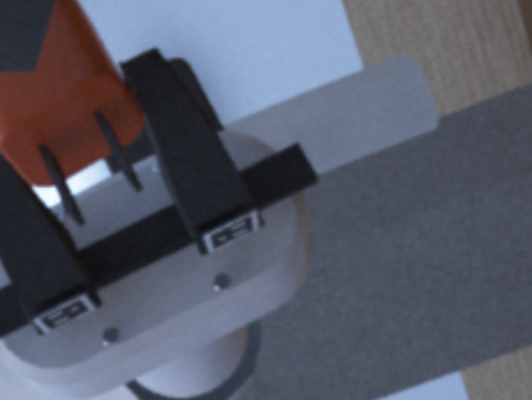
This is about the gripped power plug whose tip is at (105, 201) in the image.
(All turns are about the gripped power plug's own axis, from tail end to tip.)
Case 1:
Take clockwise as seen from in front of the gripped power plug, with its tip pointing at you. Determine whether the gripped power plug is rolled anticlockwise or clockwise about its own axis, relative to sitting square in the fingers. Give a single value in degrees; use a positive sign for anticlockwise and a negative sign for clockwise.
7
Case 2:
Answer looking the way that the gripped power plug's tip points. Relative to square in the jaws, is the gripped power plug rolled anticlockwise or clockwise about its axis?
Clockwise
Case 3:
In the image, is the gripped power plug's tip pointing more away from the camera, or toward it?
Toward
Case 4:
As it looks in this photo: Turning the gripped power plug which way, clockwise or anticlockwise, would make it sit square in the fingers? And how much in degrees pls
Clockwise, 7°
